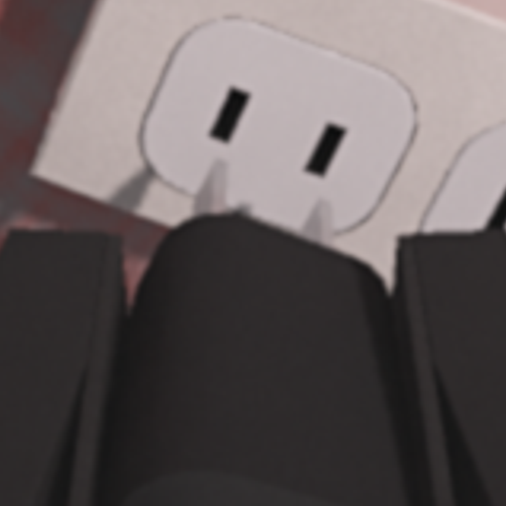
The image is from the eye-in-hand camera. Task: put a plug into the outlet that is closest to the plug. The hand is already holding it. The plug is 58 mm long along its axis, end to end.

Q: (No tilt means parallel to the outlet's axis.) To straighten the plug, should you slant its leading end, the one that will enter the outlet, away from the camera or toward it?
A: away
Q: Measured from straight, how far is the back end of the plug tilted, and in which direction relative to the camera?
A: 2°, away from the camera
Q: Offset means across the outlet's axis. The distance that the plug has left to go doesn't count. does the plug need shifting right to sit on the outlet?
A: yes
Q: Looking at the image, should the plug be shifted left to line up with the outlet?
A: No
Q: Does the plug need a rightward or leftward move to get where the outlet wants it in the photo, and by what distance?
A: Rightward, 2 mm
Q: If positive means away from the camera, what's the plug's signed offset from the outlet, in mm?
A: +2 mm
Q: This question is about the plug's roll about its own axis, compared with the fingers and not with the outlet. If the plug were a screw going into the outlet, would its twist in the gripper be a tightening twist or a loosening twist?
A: It would be a tightening twist of 25 degrees.
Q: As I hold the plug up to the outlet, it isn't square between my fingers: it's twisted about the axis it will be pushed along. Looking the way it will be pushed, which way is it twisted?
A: Clockwise
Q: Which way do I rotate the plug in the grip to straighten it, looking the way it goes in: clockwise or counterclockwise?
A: counterclockwise
